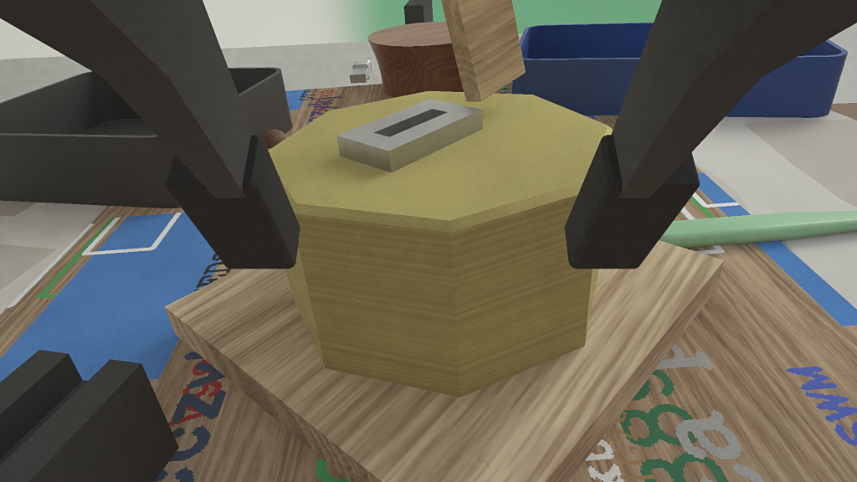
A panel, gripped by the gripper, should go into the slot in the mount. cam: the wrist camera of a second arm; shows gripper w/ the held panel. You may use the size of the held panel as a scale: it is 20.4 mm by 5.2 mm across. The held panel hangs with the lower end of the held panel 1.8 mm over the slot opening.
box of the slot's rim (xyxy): [373, 108, 448, 137]

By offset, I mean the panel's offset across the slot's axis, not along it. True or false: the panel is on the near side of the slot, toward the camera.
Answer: False
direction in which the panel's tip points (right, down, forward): [0.27, 0.83, 0.50]
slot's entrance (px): (412, 122)
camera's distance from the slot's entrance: 14.1 cm
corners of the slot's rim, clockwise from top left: (373, 132), (432, 108), (448, 112), (389, 137)

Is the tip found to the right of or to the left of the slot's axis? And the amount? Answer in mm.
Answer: 22.1 mm right
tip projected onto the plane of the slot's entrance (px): (496, 93)

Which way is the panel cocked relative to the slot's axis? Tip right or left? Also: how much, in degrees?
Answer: 12 deg right
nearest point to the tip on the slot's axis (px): (411, 114)
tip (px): (496, 86)
